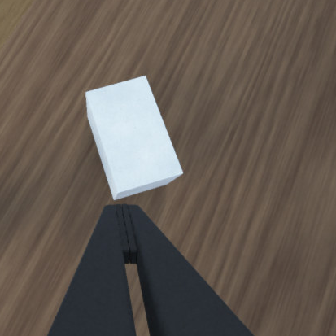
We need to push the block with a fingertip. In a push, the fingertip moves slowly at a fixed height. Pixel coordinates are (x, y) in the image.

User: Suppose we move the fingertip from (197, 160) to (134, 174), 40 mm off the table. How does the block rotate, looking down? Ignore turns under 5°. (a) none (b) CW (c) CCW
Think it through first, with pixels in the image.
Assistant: In the image, it goes mostly left.
The center of mass is at (128, 141). Projected to the push's height, it's at (130, 136).
The push's line passes below the center of mass.
Pushing left, below the center of mass, turns it clockwise.
Answer: b
